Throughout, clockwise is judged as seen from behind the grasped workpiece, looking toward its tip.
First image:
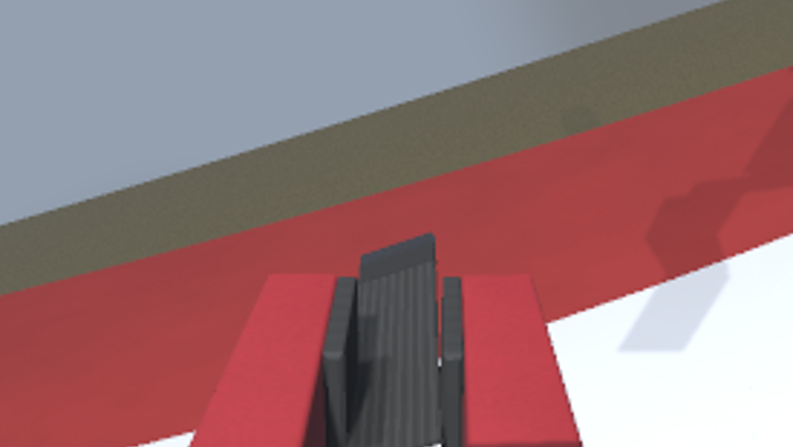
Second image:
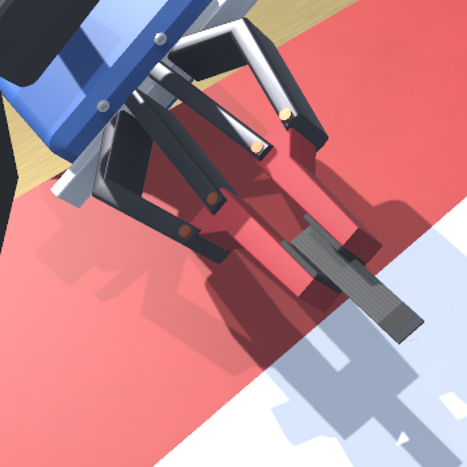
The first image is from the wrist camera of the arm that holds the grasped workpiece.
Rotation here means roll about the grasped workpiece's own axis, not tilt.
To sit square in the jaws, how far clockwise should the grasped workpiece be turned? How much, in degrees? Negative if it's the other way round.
19.5

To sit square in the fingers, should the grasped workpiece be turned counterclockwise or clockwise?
clockwise
